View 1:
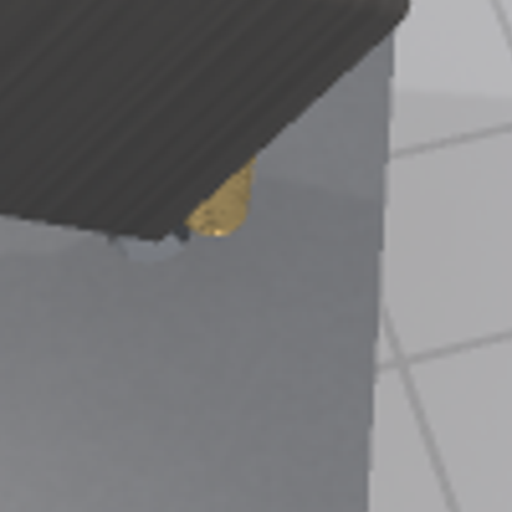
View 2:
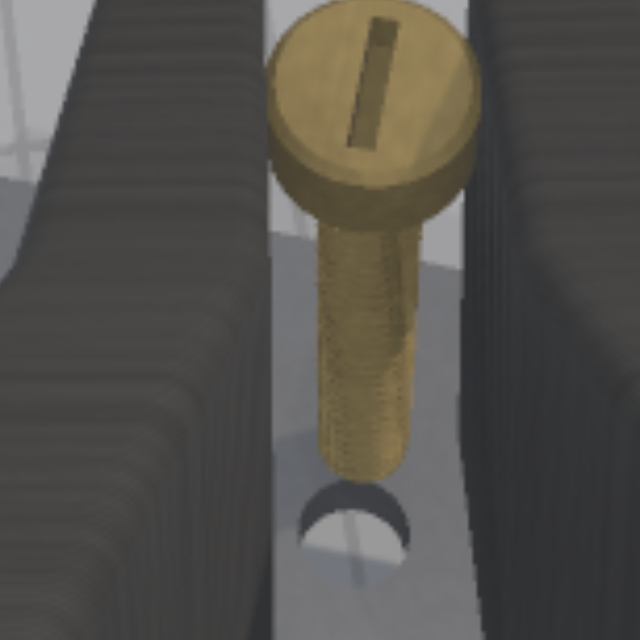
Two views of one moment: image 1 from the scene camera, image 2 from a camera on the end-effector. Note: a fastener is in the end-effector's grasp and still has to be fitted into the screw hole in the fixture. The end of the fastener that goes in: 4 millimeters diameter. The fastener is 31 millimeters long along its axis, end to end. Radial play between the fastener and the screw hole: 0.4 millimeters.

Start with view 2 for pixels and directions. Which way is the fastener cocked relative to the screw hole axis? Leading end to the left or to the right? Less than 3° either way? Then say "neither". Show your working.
Leading end at (363,442)
30 mm back along its center line: (372,96)
If it were straight, that would be at (387,131)
The difference has a component of 16.9 px to the left
At about 29.01 px/mm, that's 16.9 / 29.01 = 0.6 mm
Its rear end leans asin(0.6 / 30) = 1° that way, so its leading end points to the right
=> neither
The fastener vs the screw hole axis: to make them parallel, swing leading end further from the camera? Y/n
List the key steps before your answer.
Leading end at (363,442)
30 mm back along its center line: (372,96)
If it were straight, that would be at (387,131)
The difference has a component of 34.1 px further from the camera
At about 26.13 px/mm, that's 34.1 / 26.13 = 1.3 mm
Its rear end leans asin(1.3 / 30) = 2° that way, so its leading end points nearer to the camera
=> yes
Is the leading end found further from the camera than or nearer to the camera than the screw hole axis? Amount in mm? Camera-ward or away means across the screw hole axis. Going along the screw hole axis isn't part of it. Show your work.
View 2: leading end at (363,442), screw hole at (353,533)
View 1: leading end at (212,208), screw hole at (148,225)
Let g be the gap along the axis, d the offset away from view 2's camera, and s the offset to the right in view 2
s ≈ 0.1 mm
In view 2 it looks 3.8 mm out along the axis: 0.32 g + 0.95 d = 3.8
In view 1 it looks 1.0 mm out along the axis: 0.54 g + 0.04 d - 0.84 s = 1.0
Solving: g = 1.8 mm, d = 3.4 mm
=> 3.4 mm further
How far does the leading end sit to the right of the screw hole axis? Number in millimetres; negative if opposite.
0.1
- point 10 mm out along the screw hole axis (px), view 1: (151,120)
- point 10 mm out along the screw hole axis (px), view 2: (359,451)
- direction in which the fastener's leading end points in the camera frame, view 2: [0.03, 0.56, 0.83]
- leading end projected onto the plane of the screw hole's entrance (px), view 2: (362,455)
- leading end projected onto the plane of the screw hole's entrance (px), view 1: (211,224)
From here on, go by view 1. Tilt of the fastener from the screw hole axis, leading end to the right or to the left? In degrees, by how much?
Hard to tell from this view: somewhere between 13° left and 17° right. I'd look again from closer, or from another side.
